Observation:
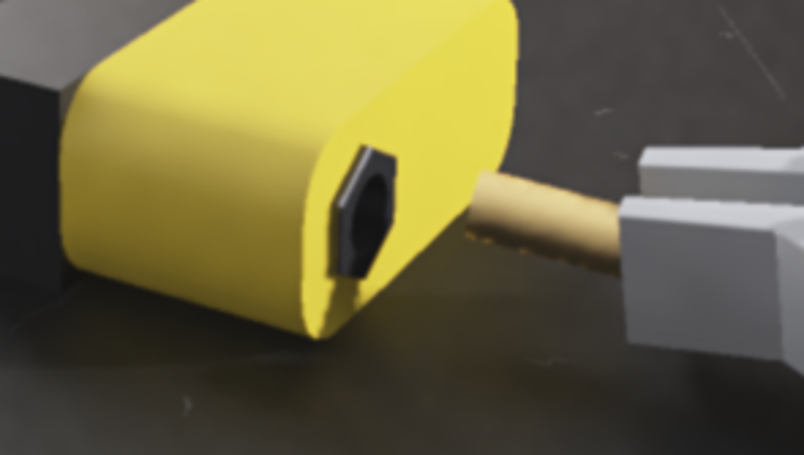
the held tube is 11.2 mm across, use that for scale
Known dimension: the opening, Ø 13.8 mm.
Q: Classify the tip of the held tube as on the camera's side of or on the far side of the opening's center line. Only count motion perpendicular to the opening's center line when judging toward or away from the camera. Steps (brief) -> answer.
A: Tip at (475, 203), opening at (369, 214)
Gap along the axis ≈ 14.5 mm
Pushed straight in, it lands at (395, 182)
Its miss has a component of 17.9 px away from the camera
Scale that way ≈ 2.29 px/mm
Offset = 17.9 / 2.29 = 7.8 mm
So: Far side
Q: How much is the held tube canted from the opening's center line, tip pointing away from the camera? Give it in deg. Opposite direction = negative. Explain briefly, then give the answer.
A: If it were straight, the held tube would be seen about 70° from end-on
It's seen about 81° from end-on
Its tail end leans 81 - 70 = 11° away from the camera, so its tip points towards the camera
So: -11
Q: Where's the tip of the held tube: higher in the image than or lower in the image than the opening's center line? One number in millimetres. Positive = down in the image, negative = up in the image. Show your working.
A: Tip at (475, 203), opening at (369, 214)
Gap along the axis ≈ 14.5 mm
Pushed straight in, it lands at (395, 182)
Its miss has a component of 37.6 px up in the image
Scale that way ≈ 6.09 px/mm
Offset = 37.6 / 6.09 = 6.2 mm
So: -6.2
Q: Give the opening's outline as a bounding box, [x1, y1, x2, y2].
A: [350, 173, 387, 255]
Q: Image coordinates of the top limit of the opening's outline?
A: (379, 173)
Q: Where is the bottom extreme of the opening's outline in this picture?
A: (359, 255)
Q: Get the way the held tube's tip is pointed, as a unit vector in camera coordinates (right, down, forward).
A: [-0.93, -0.22, 0.30]
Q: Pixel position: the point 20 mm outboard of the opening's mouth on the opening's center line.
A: (482, 244)
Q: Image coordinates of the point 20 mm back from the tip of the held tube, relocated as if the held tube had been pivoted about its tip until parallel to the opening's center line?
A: (591, 232)
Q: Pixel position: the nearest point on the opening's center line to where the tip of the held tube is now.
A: (450, 236)
